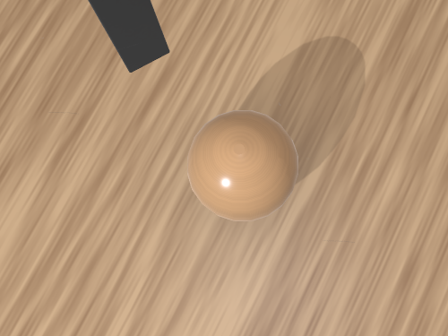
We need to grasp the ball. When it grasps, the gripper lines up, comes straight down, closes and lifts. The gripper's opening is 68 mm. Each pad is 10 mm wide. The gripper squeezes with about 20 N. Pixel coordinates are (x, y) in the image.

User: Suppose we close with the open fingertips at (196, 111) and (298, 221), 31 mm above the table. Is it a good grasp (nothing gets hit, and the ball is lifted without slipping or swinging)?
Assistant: Yes.
